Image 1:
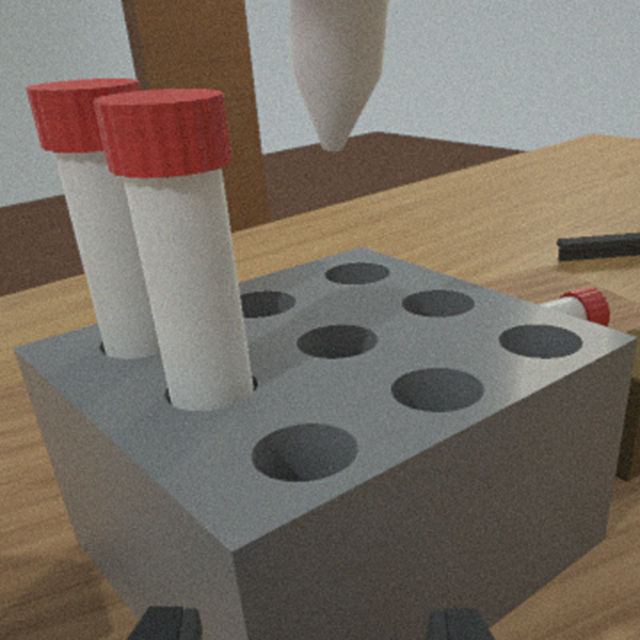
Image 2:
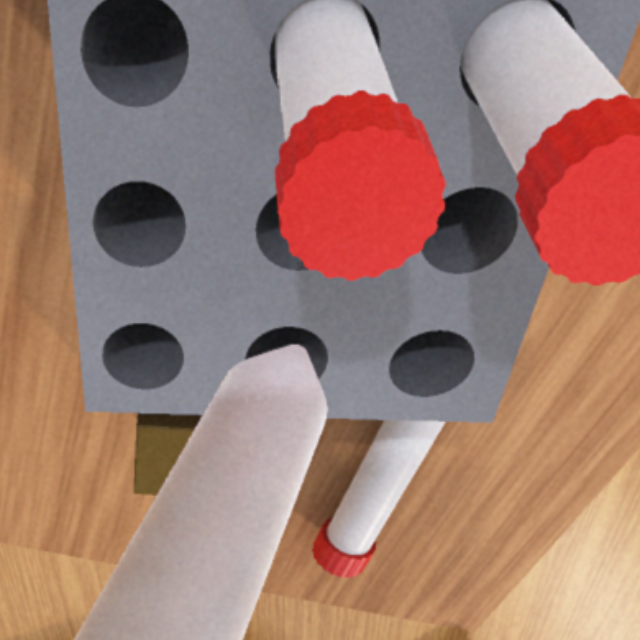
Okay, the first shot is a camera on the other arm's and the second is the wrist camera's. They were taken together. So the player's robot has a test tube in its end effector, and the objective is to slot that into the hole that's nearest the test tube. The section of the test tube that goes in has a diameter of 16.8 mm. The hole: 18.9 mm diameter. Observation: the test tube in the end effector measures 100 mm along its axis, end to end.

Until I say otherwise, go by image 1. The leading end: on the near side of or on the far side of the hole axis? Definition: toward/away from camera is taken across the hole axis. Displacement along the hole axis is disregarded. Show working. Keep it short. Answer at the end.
Image 1: leading end at (332, 146), hole at (337, 340)
Image 2: leading end at (295, 355), hole at (302, 229)
Let g be the gap along the axis, d the offset away from image 1's camera, and s the offset to the right in image 1
s ≈ 1.9 mm
In image 1 it looks 37.9 mm out along the axis: 0.91 g + 0.41 d = 37.9
In image 2 it looks -3.9 mm across the axis (right is positive): 0.64 d - 0.76 s = -3.9
Solving: g = 43.4 mm, d = -3.8 mm
=> Near side

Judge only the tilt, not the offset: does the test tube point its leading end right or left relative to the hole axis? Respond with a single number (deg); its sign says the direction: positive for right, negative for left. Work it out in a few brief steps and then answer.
Leading end at (332, 146)
20 mm back along its center line: (337, 38)
If it were straight, that would be at (324, 30)
The difference has a component of 11.9 px right
At about 5.59 px/mm, that's 11.9 / 5.59 = 2.1 mm
Its tail end leans asin(2.1 / 20) = 6° that way, so its leading end points left
=> -6

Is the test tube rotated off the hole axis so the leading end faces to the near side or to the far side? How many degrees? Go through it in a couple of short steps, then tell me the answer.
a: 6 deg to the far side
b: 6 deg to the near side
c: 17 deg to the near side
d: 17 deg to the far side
If it were straight, the test tube would be seen about 80° from end-on
It's seen about 63° from end-on
Its tail end leans 80 - 63 = 17° to the near side, so its leading end points to the far side
=> d
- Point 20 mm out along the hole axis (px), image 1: (331, 256)
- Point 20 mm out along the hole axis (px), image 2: (309, 283)
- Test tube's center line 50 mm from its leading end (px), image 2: (200, 556)
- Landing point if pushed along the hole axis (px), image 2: (282, 225)
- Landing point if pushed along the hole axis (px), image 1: (345, 347)
